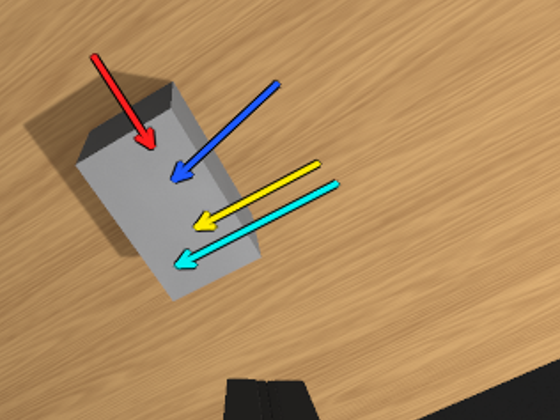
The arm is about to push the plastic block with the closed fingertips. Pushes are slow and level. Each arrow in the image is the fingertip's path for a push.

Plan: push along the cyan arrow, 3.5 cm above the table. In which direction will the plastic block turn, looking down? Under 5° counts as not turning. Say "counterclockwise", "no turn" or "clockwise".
clockwise
